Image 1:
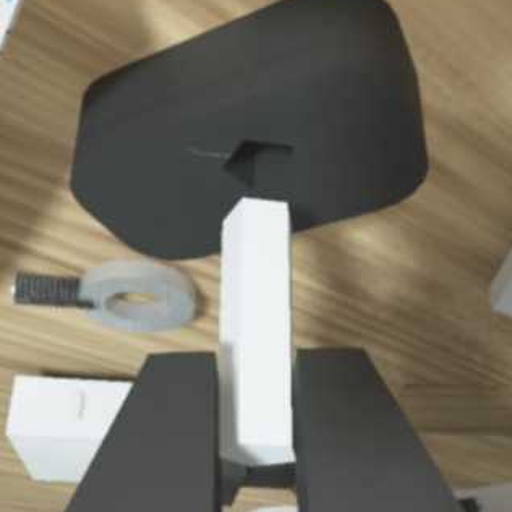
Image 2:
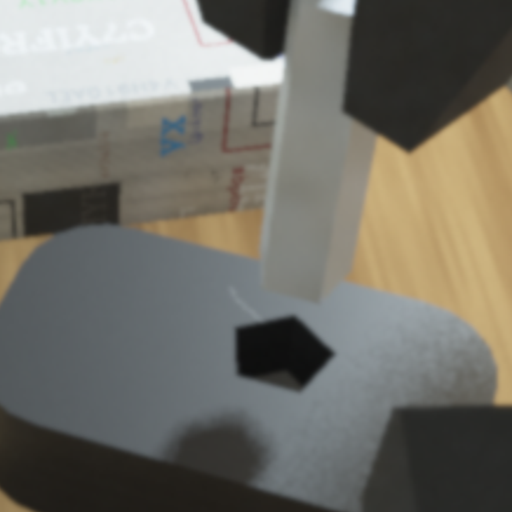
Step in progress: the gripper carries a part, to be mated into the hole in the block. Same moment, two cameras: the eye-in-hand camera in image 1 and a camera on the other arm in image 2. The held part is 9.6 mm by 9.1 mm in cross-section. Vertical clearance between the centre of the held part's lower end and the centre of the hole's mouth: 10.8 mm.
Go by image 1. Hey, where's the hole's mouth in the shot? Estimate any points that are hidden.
(261, 165)
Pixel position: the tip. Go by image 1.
(259, 219)
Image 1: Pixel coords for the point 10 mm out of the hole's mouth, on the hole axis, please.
(261, 221)
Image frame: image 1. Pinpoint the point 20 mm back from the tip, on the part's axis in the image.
(258, 351)
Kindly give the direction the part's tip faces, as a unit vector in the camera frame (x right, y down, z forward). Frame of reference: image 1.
[0.01, -0.90, 0.43]
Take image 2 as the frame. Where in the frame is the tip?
(301, 269)
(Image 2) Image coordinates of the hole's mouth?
(280, 352)
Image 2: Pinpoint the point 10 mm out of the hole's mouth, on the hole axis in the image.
(290, 285)
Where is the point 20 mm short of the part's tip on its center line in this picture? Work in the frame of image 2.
(326, 110)
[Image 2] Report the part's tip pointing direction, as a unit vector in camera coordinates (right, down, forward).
[-0.01, 0.64, 0.77]
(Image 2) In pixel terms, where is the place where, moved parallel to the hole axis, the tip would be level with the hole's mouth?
(290, 342)
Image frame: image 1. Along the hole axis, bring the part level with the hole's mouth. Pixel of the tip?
(260, 156)
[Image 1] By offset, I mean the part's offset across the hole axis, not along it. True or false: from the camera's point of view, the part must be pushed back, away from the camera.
True
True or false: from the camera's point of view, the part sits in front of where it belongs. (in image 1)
True
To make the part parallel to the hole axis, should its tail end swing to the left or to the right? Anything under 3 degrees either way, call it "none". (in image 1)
none
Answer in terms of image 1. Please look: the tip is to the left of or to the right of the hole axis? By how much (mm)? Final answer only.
0 mm
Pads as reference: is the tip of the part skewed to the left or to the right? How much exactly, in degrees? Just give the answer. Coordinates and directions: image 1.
2 degrees right
